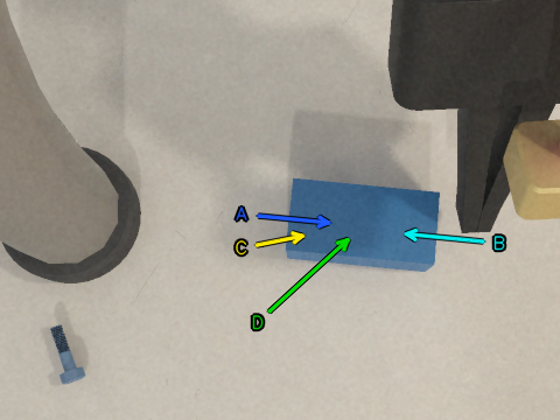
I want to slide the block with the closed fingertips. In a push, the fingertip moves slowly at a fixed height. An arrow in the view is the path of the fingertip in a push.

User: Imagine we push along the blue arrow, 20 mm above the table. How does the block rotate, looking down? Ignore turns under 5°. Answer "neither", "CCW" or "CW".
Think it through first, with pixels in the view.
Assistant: The push goes from (258, 215) to (328, 222).
In the view, it goes mostly right.
The center of mass is at (361, 226).
The push's line passes through the center of mass.
Pushing right, through the center of mass, slides it with almost no turn.
Answer: neither
